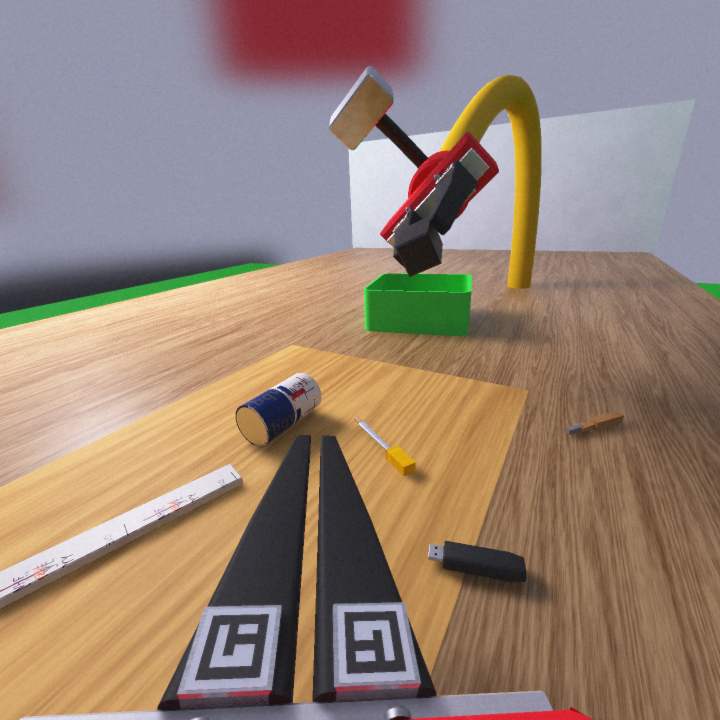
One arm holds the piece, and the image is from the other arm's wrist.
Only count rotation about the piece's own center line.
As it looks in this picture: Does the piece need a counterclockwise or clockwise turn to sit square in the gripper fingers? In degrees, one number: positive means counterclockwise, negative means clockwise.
21.4
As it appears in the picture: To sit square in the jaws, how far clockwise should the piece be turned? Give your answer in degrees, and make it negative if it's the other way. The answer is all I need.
-21.4
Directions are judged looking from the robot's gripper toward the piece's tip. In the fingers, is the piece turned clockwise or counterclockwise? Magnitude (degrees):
21.4° counterclockwise
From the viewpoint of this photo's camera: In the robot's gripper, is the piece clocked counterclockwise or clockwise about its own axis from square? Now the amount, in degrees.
21.4° clockwise
